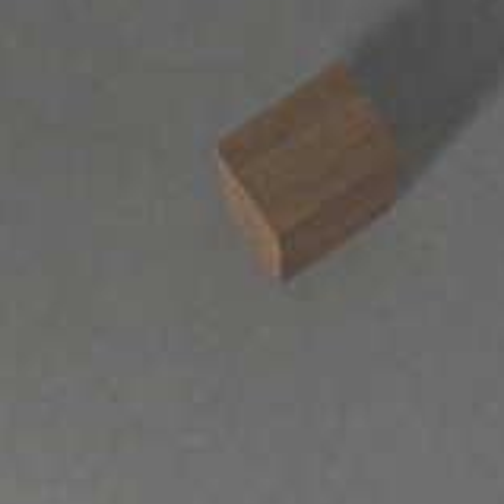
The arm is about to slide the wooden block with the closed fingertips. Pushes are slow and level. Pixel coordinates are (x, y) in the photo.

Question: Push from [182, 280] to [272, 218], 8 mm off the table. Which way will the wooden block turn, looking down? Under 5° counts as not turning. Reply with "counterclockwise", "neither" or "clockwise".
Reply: neither

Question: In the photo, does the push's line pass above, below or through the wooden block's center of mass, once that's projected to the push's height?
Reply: Through it

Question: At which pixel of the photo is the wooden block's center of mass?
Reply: [308, 180]

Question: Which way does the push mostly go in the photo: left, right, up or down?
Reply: right
